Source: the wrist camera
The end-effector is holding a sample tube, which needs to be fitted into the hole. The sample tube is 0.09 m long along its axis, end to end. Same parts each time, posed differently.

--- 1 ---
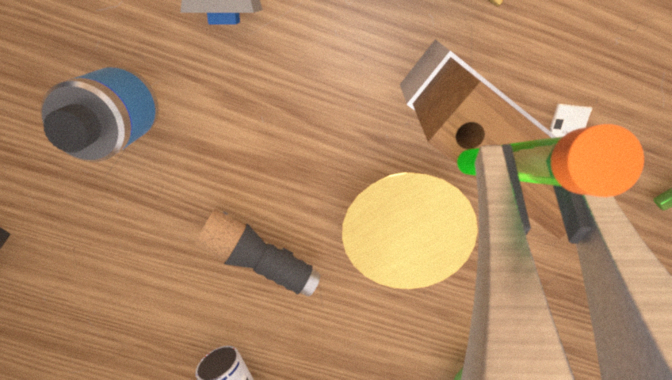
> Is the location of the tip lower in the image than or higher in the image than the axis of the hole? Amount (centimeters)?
Lower, 0.9 cm

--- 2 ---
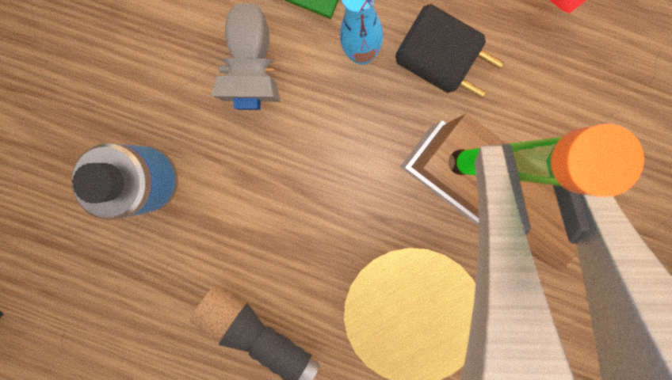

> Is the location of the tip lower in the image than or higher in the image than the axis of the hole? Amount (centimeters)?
0.0 cm

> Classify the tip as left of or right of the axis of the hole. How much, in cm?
0.0 cm

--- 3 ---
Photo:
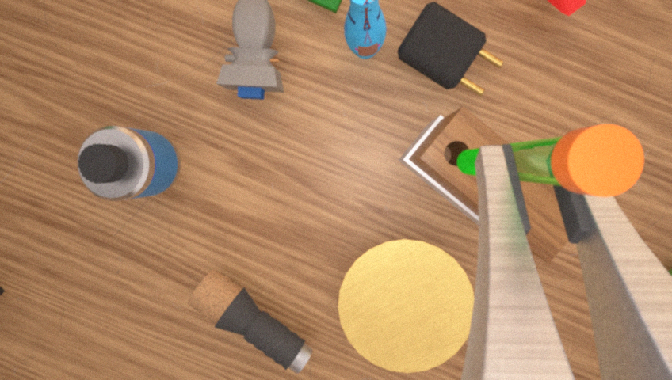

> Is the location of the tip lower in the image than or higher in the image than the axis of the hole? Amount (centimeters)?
Lower, 0.3 cm

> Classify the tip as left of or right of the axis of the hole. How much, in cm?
Right, 0.1 cm

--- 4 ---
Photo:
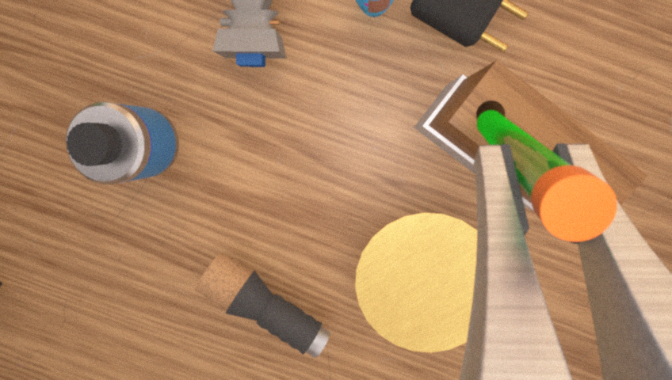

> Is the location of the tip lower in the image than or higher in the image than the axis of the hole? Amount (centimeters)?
Lower, 0.3 cm

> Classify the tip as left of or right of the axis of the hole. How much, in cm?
Left, 0.1 cm

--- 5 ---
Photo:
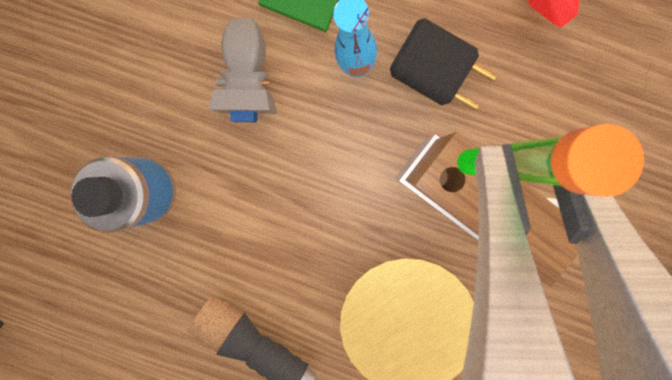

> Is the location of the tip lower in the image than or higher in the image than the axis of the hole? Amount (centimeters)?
Higher, 0.7 cm

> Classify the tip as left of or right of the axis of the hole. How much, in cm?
Right, 0.3 cm

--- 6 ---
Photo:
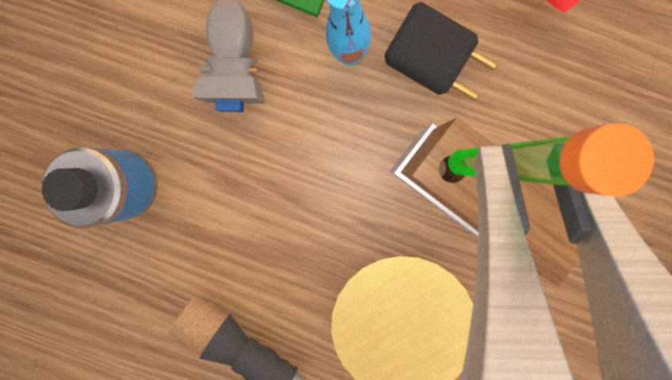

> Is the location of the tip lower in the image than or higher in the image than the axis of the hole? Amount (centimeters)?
Higher, 0.2 cm

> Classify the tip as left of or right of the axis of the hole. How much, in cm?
Right, 0.2 cm

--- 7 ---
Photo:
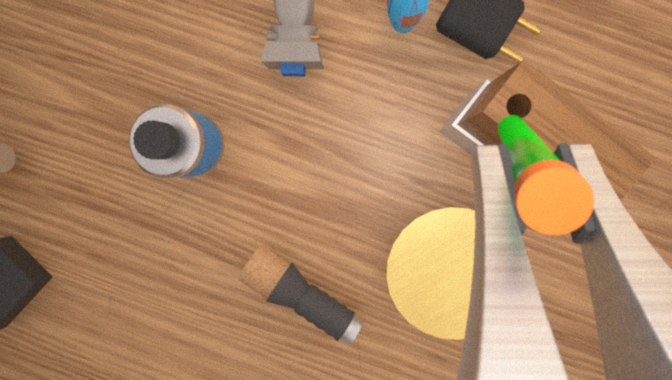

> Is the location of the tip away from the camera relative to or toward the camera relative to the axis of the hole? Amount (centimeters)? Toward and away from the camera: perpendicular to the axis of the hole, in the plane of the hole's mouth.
Toward, 1.5 cm

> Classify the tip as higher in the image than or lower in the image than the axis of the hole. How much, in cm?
Lower, 0.7 cm
